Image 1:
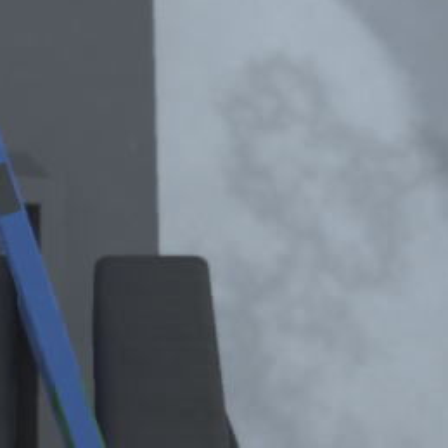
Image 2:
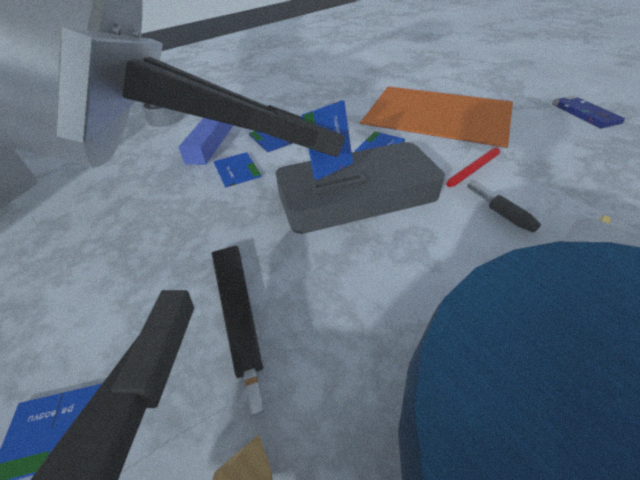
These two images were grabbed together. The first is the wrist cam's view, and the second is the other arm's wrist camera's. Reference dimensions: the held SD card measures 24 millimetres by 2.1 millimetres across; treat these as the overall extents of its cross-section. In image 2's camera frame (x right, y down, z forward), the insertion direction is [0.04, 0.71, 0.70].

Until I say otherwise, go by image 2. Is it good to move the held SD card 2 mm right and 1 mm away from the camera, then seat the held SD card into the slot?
Not yet. Swing the held SD card's rear end 9° right and 11° towards the camera, pivoting on its leading end. Turn it 20° clockwise, as seen from its rear end. Then make that move, and slide it straight in.
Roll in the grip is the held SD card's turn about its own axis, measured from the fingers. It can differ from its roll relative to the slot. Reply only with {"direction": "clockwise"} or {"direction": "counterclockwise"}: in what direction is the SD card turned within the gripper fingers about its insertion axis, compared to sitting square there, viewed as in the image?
{"direction": "counterclockwise"}
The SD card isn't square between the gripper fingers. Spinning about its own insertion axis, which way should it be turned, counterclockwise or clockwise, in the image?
clockwise
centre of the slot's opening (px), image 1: x=24, y=326
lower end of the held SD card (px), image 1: x=39, y=335
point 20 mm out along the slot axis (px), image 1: x=75, y=281
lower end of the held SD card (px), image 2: x=334, y=171
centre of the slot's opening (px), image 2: x=338, y=181
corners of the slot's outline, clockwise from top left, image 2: x=315, y=184, x=359, y=175, x=361, y=178, x=316, y=187
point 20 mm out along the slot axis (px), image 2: x=338, y=147
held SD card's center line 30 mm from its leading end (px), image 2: x=324, y=111
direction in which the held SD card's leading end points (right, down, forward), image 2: [0.18, 0.82, 0.53]
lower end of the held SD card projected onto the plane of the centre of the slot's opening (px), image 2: x=334, y=182
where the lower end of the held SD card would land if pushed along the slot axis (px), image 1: x=23, y=348
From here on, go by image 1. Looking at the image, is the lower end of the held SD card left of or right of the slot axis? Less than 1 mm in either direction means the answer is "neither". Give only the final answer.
neither
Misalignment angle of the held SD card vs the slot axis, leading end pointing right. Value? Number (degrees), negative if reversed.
+13
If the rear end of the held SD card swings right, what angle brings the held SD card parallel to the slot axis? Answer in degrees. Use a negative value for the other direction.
+13
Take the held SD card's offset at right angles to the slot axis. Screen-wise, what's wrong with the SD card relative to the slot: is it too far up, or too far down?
It's too far down on the screen.
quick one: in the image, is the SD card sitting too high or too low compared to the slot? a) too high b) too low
b
